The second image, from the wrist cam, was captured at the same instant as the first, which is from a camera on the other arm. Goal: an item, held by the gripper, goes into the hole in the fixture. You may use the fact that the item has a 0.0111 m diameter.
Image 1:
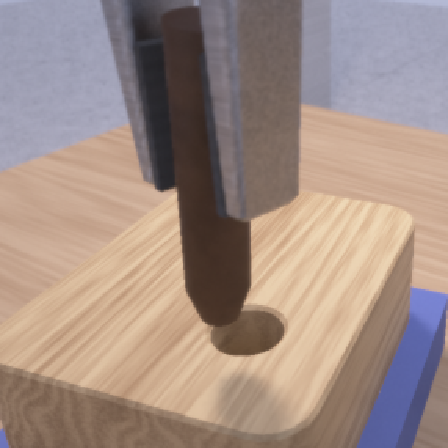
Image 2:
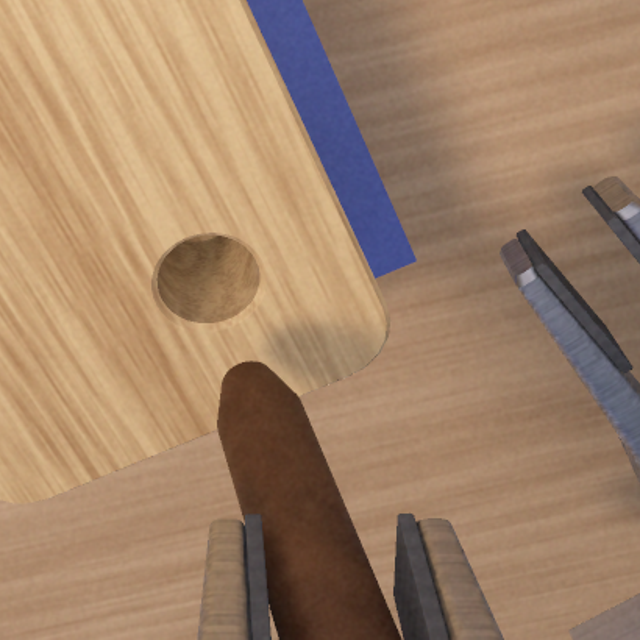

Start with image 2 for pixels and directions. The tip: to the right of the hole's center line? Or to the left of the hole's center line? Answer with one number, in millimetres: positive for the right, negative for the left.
2.7
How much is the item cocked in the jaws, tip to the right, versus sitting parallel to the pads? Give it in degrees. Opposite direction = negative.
-11
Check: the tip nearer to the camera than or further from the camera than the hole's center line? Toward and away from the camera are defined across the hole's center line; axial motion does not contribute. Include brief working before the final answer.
Image 2: tip at (247, 382), hole at (209, 283)
Image 1: tip at (220, 312), hole at (247, 328)
Let g be the gap along the axis, d the offset away from image 2's camera, and s the offset to the right in image 2
s ≈ 2.7 mm
In image 2 it looks 13.3 mm out along the axis: 0.55 g + 0.83 d - 0.02 s = 13.3
In image 1 it looks 3.3 mm out along the axis: 0.79 g - 0.43 d - 0.44 s = 3.3
Solving: g = 10.6 mm, d = 9.1 mm
Answer: further
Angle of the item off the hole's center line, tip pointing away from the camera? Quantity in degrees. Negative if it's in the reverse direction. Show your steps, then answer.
Tip at (247, 382)
30 mm back along its center line: (318, 581)
If it were straight, that would be at (285, 577)
The difference has a component of 11.8 px further from the camera
At about 7.21 px/mm, that's 11.8 / 7.21 = 1.6 mm
Its back end leans asin(1.6 / 30) = 3° that way, so its tip points nearer to the camera
Answer: -3
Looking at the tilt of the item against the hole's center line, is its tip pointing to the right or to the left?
left
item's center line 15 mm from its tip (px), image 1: (216, 244)
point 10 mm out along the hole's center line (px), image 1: (244, 286)
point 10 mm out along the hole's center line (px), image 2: (216, 326)
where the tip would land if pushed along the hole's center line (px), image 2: (237, 333)
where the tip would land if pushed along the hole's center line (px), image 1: (224, 359)
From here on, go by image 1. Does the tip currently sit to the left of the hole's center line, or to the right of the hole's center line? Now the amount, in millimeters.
4.7 mm left
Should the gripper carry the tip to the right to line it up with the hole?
yes
